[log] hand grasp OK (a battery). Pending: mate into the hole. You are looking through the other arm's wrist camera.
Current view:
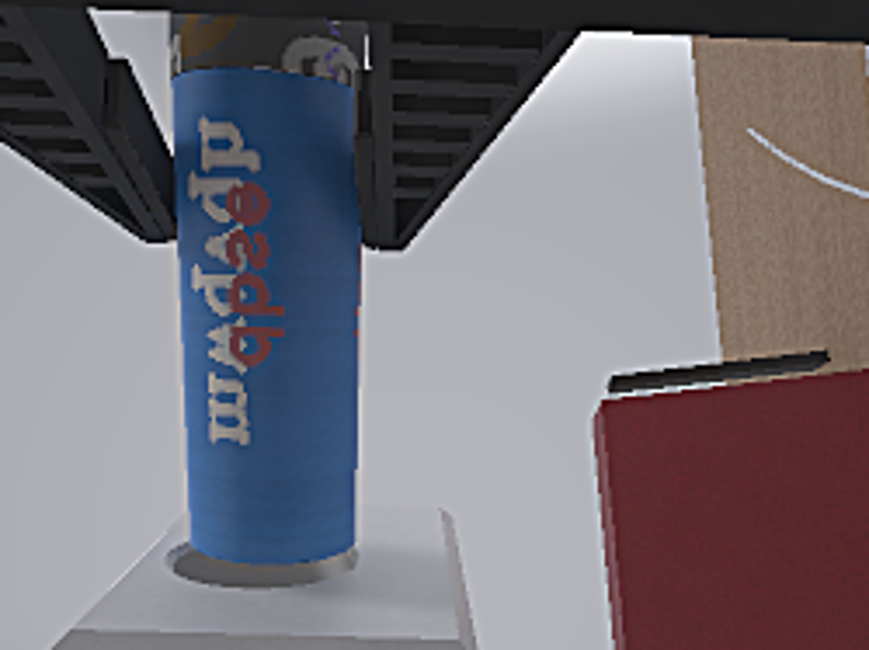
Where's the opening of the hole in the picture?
(264, 556)
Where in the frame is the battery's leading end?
(274, 541)
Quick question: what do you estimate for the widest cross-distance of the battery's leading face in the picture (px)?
165
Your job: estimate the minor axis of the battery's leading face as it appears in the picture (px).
47
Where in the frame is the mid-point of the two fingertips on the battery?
(275, 219)
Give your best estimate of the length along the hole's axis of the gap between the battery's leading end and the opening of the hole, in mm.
2.8
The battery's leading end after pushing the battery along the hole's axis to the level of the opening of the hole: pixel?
(274, 562)
